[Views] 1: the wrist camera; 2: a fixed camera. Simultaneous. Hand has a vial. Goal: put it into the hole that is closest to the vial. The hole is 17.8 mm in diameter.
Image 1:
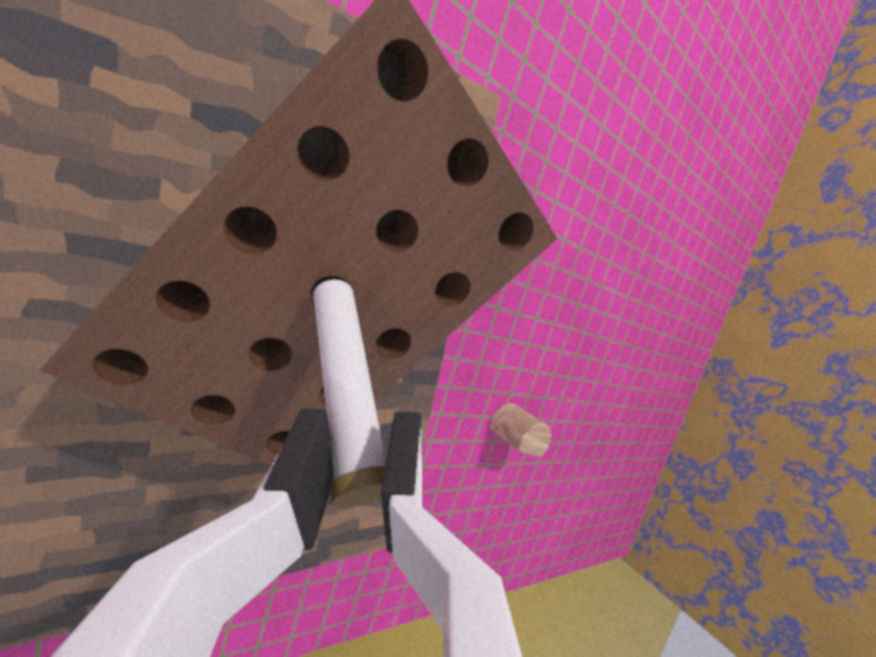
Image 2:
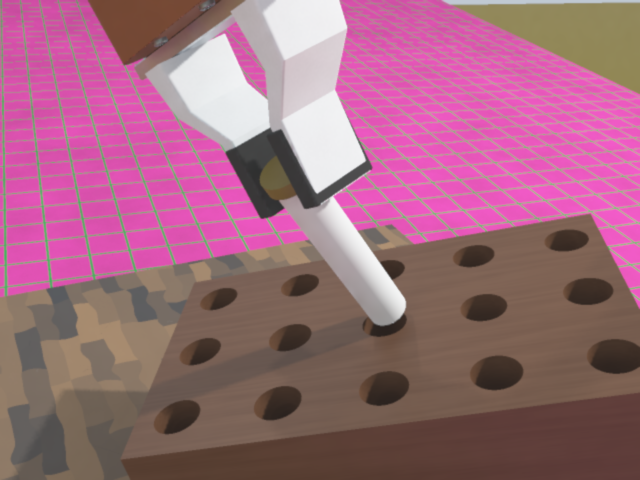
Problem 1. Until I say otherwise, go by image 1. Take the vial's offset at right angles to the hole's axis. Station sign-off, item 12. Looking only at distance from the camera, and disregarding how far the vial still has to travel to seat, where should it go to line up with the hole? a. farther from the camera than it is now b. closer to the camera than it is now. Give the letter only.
a

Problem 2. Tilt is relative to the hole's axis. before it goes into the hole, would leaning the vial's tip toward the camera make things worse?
yes
